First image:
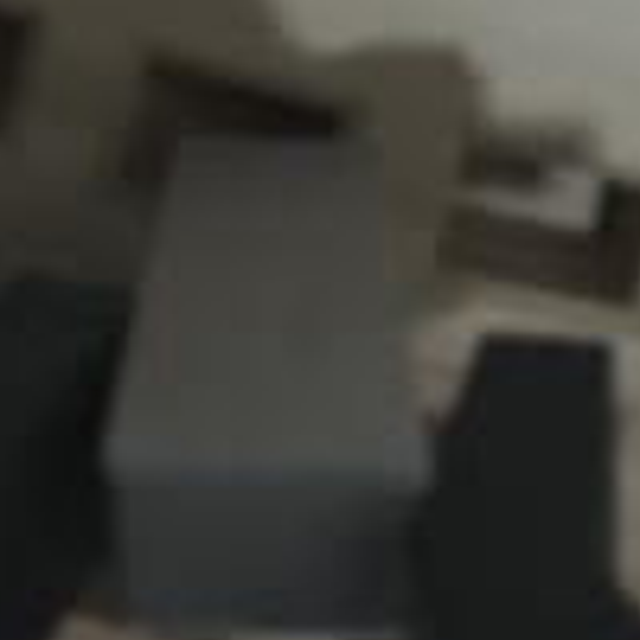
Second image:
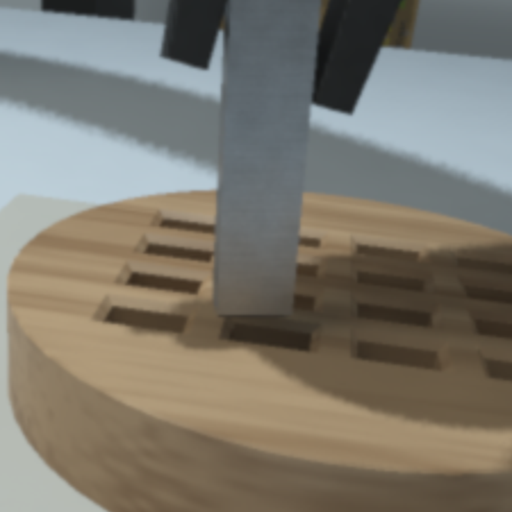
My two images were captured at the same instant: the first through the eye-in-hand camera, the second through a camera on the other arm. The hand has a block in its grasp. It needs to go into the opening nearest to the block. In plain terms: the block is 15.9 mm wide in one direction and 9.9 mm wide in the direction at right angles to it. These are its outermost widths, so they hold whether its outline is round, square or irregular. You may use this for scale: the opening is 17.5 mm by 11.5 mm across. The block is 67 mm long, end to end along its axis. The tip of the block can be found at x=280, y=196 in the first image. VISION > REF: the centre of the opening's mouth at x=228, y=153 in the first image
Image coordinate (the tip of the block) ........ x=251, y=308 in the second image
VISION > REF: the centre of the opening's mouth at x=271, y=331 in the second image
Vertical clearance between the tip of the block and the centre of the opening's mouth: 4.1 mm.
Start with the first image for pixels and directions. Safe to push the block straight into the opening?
Not yet. Swing the block's rear end 3° to the left, pivoting on its tip. Turn it 13° clockwise, as seen from its rear end. Shift the block 5.1 mm to the left and 0.8 mm toward the viewer. Then slide it straight in.
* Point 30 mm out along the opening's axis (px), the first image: x=186, y=266
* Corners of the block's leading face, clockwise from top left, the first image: x=191, y=142, x=369, y=150, x=369, y=247, x=192, y=240
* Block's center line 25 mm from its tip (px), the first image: x=276, y=295
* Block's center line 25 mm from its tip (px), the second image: x=258, y=195
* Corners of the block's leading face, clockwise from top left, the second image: x=215, y=300, x=281, y=300, x=287, y=316, x=219, y=316
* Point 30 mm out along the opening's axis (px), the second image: x=290, y=195
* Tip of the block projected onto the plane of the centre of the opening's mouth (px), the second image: x=248, y=325
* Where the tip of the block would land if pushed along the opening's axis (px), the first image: x=284, y=182

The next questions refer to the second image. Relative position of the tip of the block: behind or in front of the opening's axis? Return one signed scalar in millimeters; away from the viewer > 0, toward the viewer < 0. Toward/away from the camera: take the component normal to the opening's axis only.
1.3

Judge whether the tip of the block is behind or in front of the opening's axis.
Behind
